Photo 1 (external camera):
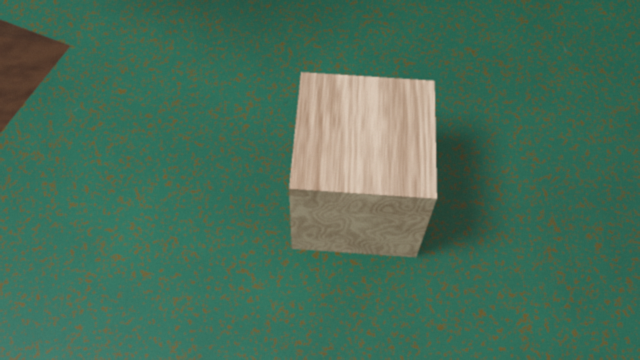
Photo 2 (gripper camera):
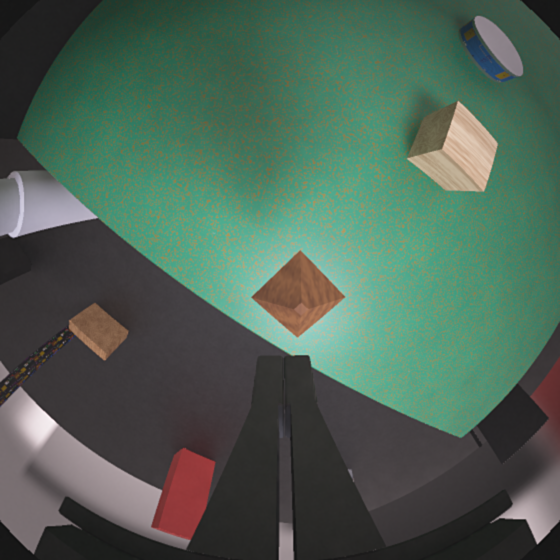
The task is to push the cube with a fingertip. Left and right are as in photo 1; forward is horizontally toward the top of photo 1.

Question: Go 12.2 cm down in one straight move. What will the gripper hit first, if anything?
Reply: The wooden pyramid
